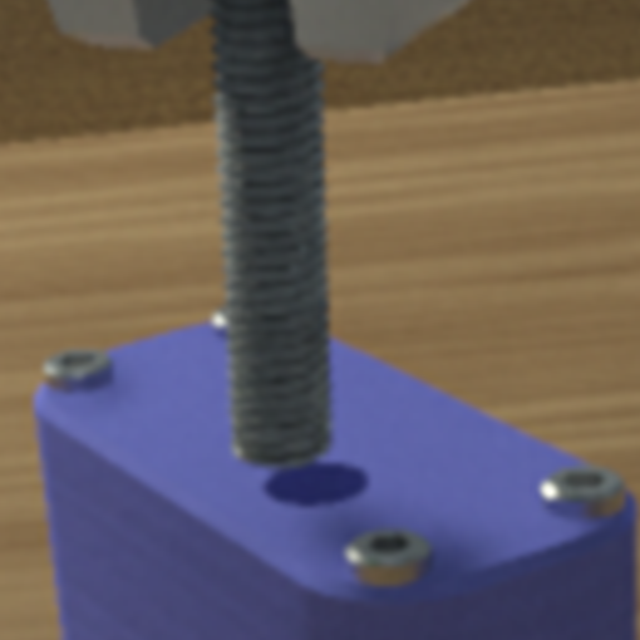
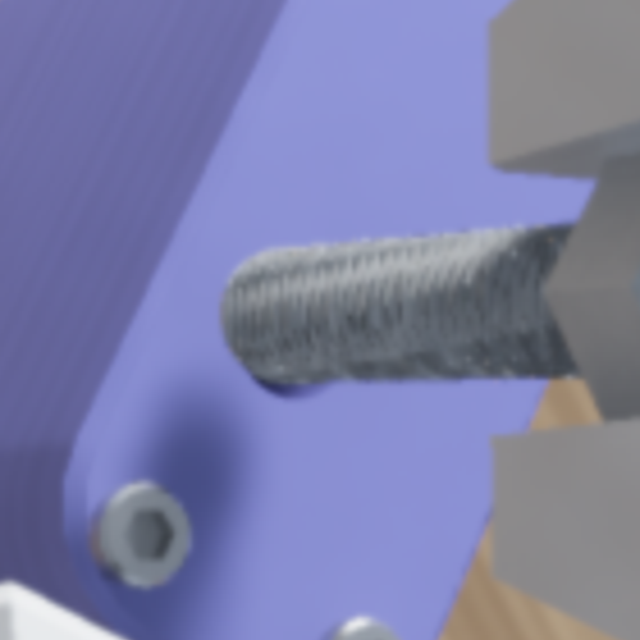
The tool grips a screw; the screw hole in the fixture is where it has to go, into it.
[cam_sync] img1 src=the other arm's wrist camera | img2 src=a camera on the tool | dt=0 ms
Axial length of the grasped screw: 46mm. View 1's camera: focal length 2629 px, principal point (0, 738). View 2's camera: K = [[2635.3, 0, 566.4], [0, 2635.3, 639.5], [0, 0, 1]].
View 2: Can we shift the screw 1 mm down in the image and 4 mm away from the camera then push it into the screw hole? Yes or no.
No. Tilt the screw's rear end 3 degrees up in the image and 3 degrees away from the camera, pivoting on its tip. Then make that move, and push it straight in.
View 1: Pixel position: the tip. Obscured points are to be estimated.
(282, 447)
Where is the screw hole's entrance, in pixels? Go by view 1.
(316, 483)
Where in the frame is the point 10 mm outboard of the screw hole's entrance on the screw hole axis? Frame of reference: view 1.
(308, 364)
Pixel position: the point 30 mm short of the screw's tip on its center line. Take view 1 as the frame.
(268, 67)
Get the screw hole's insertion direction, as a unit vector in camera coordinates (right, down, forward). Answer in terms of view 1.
[0.12, 0.87, 0.48]
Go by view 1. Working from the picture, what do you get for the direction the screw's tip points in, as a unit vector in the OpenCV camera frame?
[0.09, 0.83, 0.54]
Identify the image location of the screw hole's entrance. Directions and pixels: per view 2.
(293, 332)
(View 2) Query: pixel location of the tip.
(276, 316)
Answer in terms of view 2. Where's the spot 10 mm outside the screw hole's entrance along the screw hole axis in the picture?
(383, 318)
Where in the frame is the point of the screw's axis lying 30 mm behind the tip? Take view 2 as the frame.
(566, 301)
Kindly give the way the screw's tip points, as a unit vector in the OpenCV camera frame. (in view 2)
[-0.57, -0.07, 0.82]
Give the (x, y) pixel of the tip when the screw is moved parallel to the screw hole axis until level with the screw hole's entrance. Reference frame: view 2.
(235, 323)
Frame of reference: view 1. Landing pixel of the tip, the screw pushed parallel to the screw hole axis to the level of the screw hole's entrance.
(286, 503)
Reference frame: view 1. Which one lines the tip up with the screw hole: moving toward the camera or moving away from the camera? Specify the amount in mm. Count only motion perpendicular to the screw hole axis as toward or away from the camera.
away, 3 mm
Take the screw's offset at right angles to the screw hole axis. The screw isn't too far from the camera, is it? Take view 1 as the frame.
No, it isn't.
